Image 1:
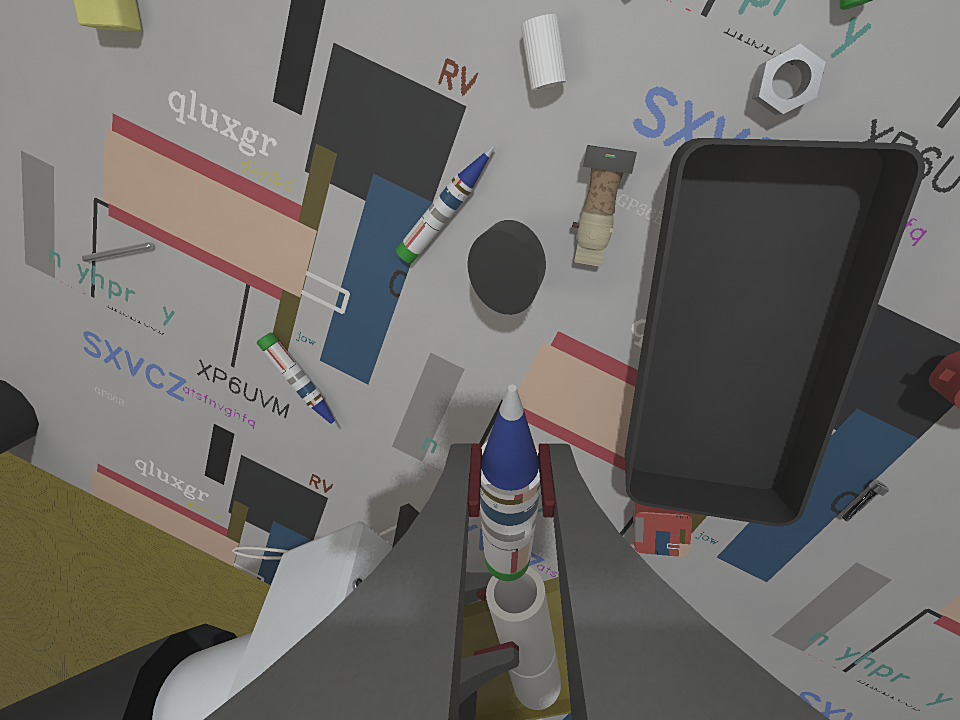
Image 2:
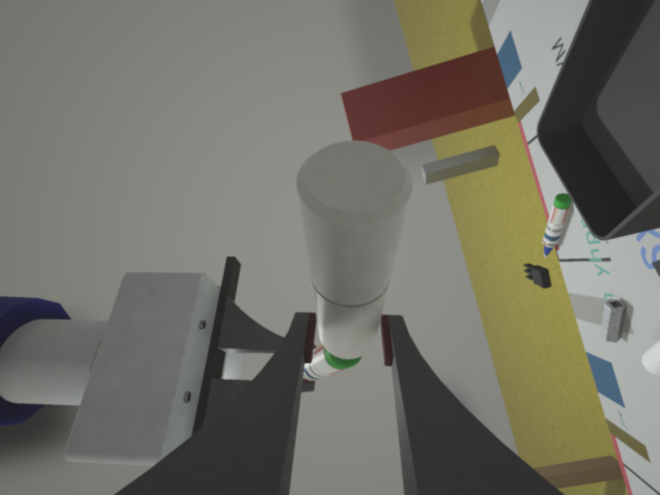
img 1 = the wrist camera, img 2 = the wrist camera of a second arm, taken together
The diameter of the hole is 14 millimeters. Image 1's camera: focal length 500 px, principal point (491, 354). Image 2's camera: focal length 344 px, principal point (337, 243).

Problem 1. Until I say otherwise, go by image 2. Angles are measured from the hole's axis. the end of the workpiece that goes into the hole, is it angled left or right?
right

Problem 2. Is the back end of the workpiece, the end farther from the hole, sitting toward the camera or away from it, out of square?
Away from it

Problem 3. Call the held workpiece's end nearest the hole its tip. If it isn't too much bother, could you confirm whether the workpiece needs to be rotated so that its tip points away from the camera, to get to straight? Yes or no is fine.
Yes

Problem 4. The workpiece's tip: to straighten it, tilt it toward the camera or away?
Away, by 8°.
